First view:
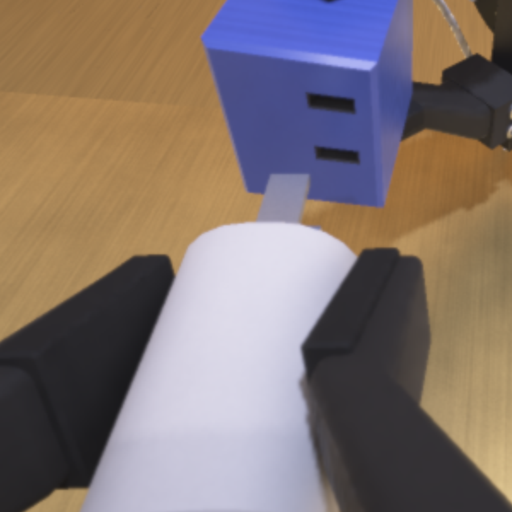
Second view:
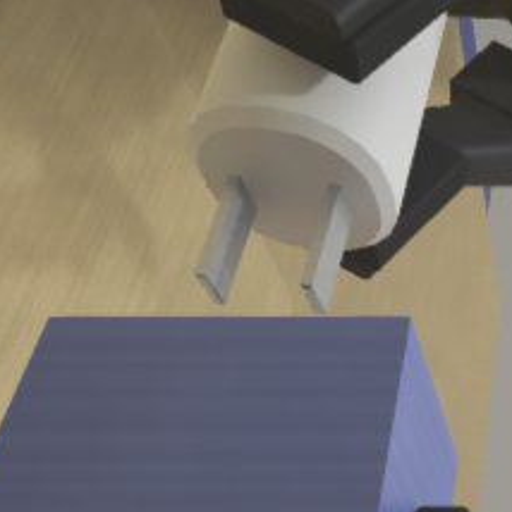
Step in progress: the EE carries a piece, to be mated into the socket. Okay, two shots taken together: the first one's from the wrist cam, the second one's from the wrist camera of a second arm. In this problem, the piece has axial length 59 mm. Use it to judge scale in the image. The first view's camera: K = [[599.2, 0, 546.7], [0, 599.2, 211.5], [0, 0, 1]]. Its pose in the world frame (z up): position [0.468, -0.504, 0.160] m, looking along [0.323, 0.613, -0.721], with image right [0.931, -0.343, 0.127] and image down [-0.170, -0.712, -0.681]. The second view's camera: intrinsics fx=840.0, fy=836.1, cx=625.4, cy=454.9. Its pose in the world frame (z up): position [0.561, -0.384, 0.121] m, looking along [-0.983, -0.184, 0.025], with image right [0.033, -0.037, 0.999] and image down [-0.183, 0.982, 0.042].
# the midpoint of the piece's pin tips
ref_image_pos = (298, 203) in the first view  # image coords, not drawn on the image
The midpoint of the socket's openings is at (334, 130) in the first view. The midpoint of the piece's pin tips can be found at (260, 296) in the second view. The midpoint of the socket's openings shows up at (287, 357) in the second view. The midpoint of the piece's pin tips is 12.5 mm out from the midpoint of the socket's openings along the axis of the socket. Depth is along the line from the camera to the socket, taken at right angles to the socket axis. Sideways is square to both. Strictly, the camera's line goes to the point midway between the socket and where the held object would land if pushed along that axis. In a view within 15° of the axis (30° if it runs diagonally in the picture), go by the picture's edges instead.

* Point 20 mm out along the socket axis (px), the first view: (305, 210)
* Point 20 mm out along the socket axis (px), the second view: (320, 228)
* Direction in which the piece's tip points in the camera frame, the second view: [-0.08, 0.91, -0.41]
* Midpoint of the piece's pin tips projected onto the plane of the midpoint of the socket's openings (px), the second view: (237, 378)
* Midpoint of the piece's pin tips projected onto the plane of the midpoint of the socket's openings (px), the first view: (315, 155)

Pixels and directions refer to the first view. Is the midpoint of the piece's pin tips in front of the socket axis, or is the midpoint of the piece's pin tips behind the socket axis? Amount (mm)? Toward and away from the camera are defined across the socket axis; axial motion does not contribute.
8 mm behind

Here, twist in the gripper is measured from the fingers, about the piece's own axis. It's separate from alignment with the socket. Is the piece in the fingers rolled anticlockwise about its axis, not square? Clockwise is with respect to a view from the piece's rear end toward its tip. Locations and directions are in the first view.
No

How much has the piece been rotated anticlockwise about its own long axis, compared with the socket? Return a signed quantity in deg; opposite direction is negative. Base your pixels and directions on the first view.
4

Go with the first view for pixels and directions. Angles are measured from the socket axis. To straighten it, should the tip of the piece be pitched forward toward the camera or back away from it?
The tip should be pitched forward toward the camera.
